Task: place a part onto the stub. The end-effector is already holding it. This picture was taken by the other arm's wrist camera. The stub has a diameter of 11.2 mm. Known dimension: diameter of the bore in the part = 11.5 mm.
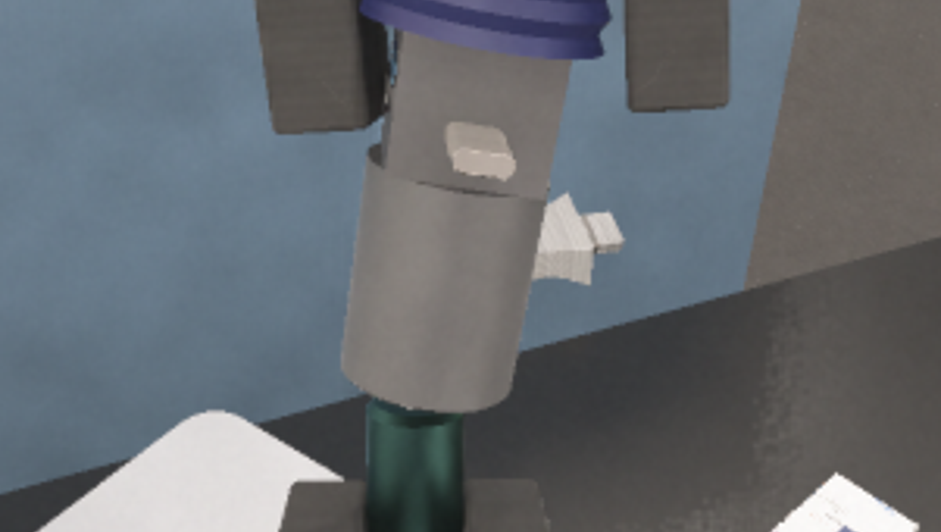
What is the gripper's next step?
Tilt the part's back end 8 deg left and 4 deg farther from the camera, pivoting on its leading end. Move the part 1 mm left and 2 mm farther from the camera. Then push it straight on.
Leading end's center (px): (425, 375)
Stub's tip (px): (415, 401)
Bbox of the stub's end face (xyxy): [374, 386, 456, 416]
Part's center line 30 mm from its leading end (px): (470, 101)
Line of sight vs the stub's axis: 68 deg
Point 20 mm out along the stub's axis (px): (414, 224)
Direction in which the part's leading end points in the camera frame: [-0.18, 0.87, 0.45]
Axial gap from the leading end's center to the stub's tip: 4 mm
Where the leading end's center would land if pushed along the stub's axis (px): (425, 406)
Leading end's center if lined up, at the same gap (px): (415, 369)
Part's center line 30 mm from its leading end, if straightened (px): (426, 93)
